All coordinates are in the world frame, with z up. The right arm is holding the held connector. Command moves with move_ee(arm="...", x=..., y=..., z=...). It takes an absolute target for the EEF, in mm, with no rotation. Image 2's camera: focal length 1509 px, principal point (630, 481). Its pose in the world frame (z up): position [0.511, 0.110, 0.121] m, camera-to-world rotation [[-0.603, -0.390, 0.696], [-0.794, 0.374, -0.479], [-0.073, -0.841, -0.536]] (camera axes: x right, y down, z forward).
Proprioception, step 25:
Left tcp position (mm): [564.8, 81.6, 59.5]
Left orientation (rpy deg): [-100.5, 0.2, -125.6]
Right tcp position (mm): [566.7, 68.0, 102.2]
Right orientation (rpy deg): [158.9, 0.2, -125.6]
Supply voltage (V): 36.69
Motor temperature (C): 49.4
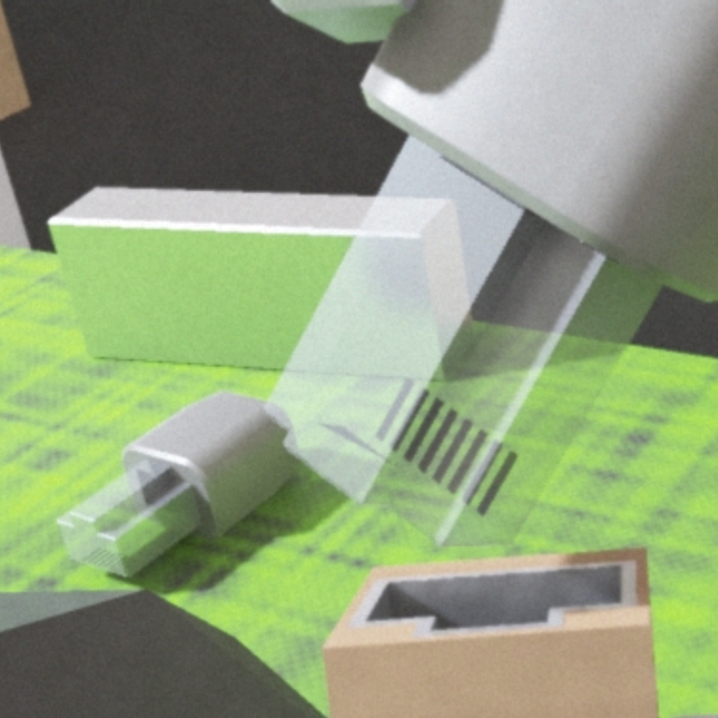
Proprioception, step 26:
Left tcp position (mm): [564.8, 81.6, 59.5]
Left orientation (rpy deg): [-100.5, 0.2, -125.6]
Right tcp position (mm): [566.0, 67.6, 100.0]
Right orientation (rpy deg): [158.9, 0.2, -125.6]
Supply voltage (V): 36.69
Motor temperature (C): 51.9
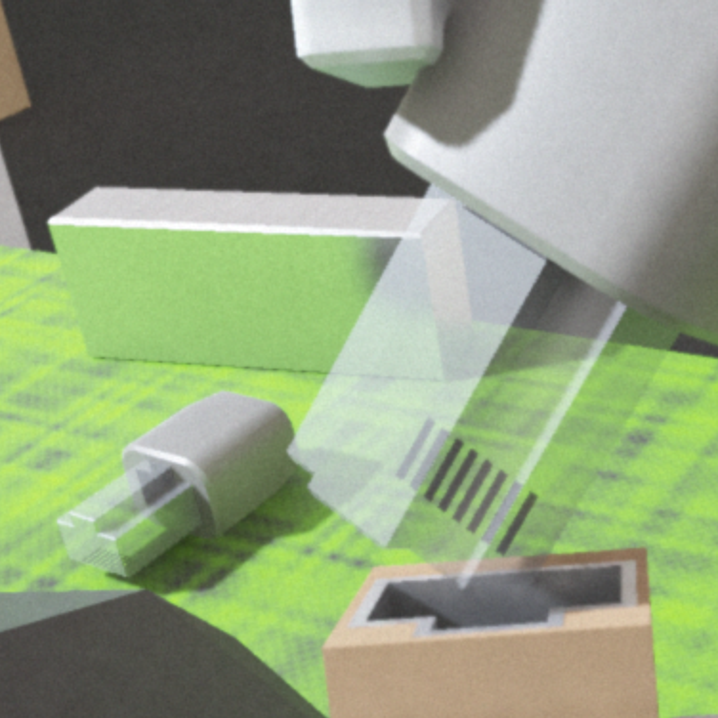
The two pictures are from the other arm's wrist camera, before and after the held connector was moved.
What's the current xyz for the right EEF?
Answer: [566.0, 67.6, 100.0]

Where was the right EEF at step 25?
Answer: [566.7, 68.0, 102.2]

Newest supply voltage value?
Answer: 36.69 V
